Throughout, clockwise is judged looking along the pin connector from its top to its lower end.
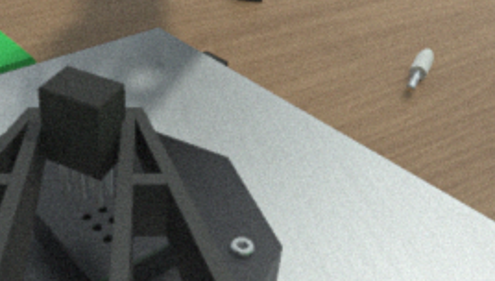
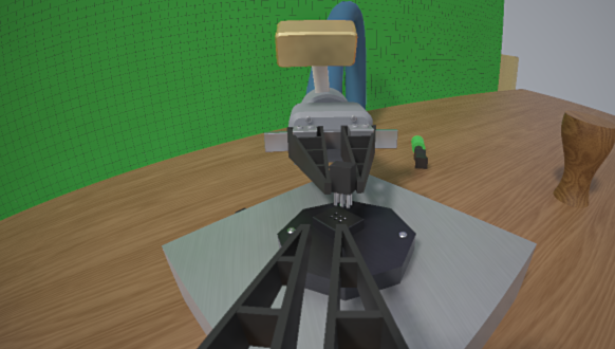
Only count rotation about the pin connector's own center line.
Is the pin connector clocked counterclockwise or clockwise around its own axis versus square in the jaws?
clockwise
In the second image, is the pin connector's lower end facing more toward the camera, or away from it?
away
